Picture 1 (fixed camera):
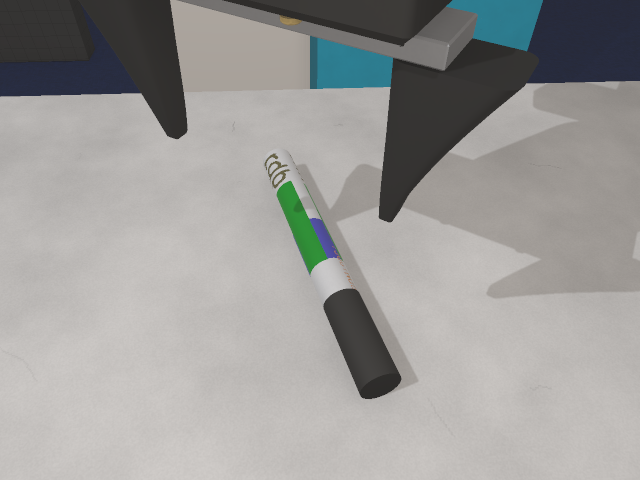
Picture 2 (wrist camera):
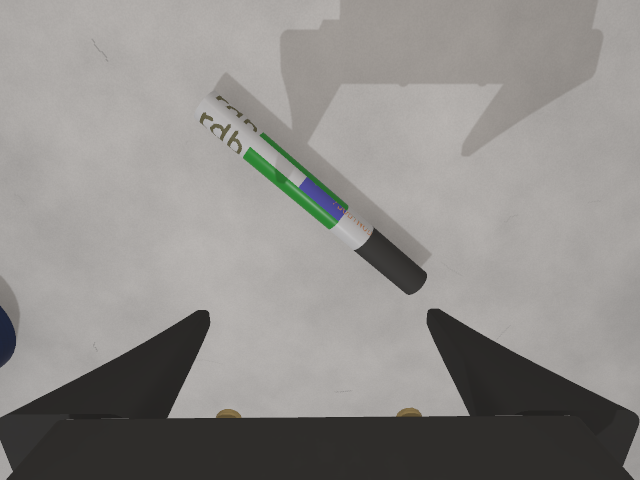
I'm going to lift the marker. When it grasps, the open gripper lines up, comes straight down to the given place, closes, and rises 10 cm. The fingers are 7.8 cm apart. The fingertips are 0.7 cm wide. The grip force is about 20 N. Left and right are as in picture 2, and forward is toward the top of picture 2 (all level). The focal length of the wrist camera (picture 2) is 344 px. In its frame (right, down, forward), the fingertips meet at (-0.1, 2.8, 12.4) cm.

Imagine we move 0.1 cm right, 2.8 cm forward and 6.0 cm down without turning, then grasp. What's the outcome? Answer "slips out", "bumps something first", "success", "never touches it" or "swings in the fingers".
slips out
